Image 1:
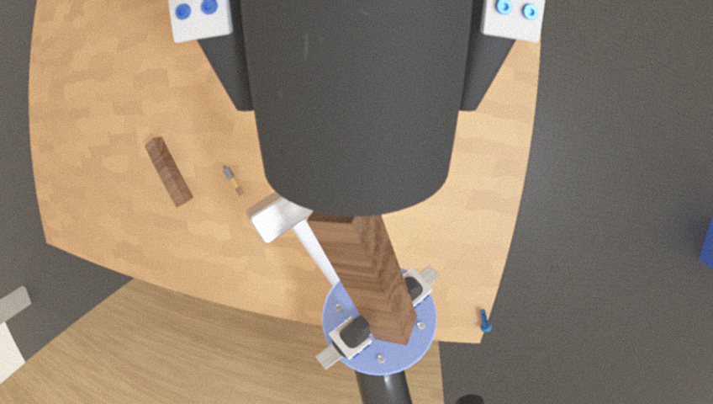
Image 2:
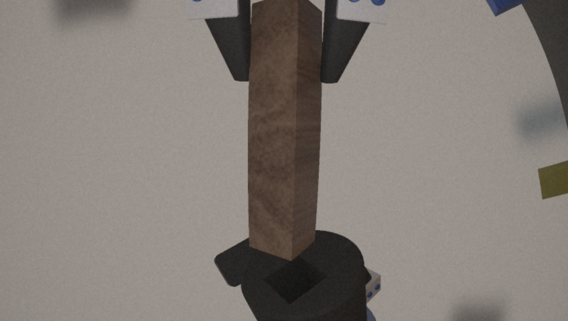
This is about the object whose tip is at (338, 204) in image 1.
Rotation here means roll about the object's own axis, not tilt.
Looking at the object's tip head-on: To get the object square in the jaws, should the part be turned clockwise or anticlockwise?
clockwise
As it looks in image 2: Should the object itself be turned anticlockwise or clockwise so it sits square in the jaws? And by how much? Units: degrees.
32° anticlockwise
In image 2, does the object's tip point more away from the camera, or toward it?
away
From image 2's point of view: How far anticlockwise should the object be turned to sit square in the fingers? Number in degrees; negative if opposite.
32
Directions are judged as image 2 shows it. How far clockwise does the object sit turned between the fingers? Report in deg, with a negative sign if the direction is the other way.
32
